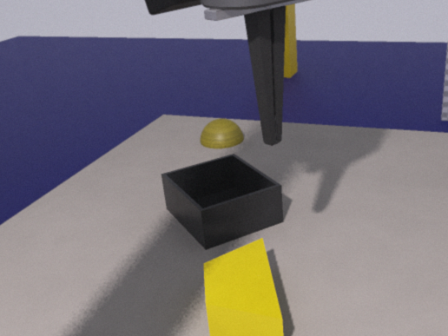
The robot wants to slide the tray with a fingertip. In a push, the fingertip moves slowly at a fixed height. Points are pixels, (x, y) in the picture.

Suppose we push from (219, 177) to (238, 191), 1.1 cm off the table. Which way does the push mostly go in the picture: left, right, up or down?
right

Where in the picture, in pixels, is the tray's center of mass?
(221, 202)

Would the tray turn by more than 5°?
Yes
